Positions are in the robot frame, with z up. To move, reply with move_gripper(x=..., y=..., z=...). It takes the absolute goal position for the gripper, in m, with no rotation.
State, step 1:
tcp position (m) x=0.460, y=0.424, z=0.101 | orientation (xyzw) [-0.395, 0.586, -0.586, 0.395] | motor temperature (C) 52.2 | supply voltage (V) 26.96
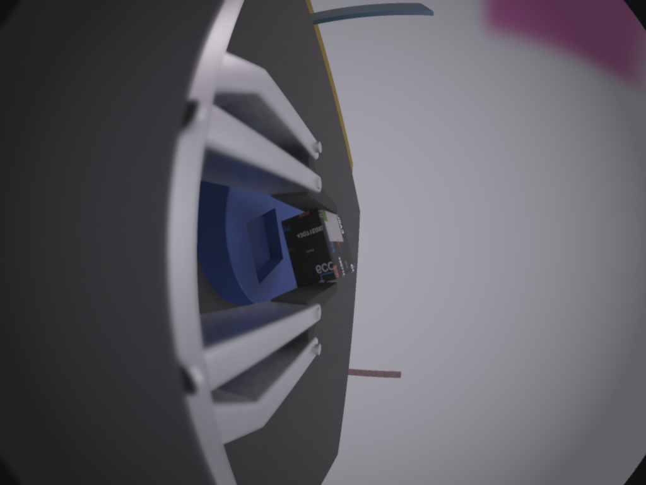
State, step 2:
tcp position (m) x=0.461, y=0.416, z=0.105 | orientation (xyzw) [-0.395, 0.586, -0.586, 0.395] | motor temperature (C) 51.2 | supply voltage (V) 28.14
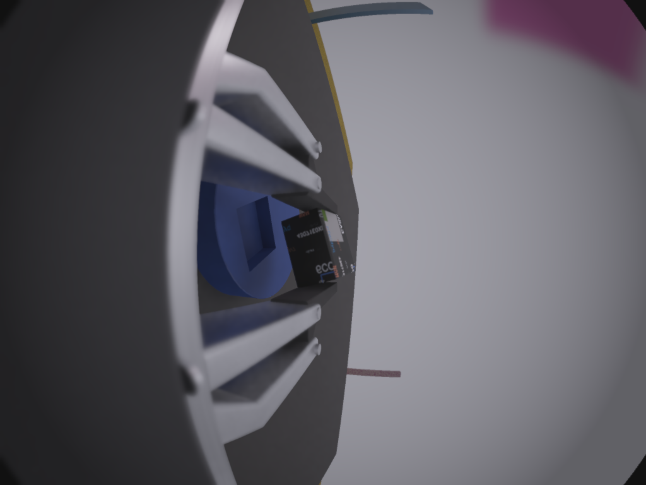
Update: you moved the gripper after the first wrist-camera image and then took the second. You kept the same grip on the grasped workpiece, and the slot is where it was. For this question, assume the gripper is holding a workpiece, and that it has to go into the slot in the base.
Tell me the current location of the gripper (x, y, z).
x=0.461, y=0.416, z=0.105
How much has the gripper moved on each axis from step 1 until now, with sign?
x=0.001, y=-0.008, z=0.004
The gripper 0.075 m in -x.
move_gripper(x=0.386, y=0.416, z=0.105)
